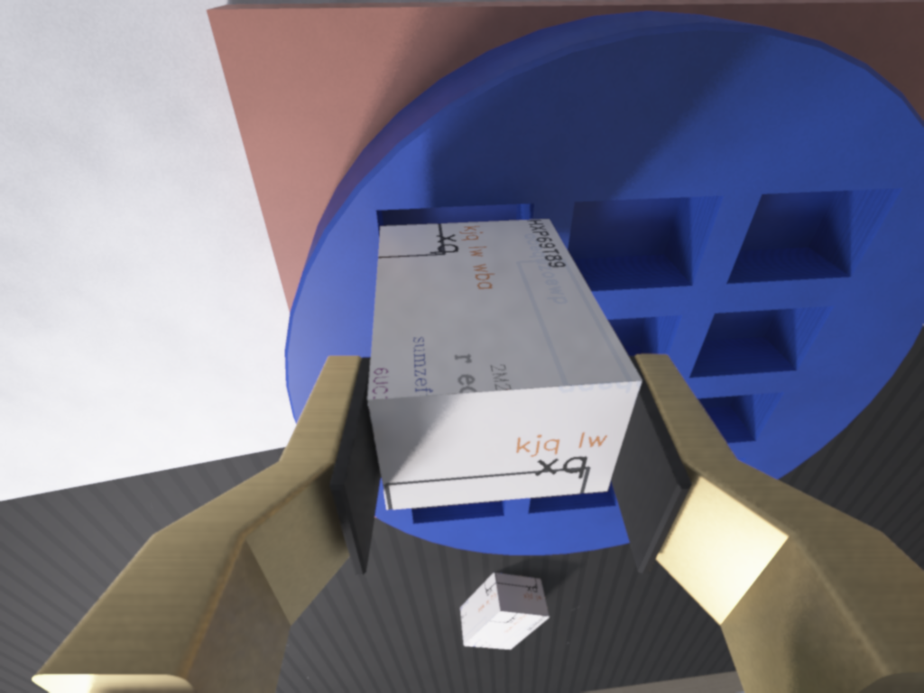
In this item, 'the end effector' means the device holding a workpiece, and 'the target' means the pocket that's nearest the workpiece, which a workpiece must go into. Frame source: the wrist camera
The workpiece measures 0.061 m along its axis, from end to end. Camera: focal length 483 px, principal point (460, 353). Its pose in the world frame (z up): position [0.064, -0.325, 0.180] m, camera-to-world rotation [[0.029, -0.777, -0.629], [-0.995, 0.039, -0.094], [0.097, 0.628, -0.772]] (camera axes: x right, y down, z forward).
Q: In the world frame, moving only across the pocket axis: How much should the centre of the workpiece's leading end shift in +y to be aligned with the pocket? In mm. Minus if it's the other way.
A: +1.3
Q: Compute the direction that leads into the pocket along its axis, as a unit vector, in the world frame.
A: [0.00, 0.00, -1.00]
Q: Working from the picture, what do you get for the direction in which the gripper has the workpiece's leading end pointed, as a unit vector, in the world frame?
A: [0.00, 0.00, -1.00]
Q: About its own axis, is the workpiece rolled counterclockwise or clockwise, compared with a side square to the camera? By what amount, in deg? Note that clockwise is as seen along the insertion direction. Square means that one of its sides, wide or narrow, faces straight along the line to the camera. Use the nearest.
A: Clockwise, 11 degrees
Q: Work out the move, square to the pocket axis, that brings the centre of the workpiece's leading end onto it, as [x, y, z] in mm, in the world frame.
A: [-1.3, 1.3, 0.0]
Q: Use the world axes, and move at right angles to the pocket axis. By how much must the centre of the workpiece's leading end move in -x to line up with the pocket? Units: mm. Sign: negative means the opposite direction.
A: +1.3
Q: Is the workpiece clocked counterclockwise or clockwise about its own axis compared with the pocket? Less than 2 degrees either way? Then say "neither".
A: neither
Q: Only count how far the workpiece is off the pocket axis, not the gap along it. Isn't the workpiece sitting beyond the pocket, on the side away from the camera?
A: No
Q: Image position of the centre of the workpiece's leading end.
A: (465, 273)
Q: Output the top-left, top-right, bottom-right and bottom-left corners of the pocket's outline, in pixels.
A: (375, 210), (534, 203), (525, 295), (386, 303)
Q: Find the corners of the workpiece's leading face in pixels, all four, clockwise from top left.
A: (380, 226), (549, 218), (537, 313), (391, 321)
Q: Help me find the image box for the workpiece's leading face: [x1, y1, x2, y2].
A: [380, 218, 549, 321]
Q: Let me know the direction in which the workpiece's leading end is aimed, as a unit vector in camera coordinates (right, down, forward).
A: [-0.10, -0.63, 0.77]
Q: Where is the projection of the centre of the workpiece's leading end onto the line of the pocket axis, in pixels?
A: (460, 277)
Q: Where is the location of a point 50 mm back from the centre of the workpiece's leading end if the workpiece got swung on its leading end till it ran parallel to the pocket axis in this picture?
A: (493, 404)
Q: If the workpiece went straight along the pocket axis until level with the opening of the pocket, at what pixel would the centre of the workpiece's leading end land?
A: (461, 251)
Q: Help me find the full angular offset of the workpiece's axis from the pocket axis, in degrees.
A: 0 degrees
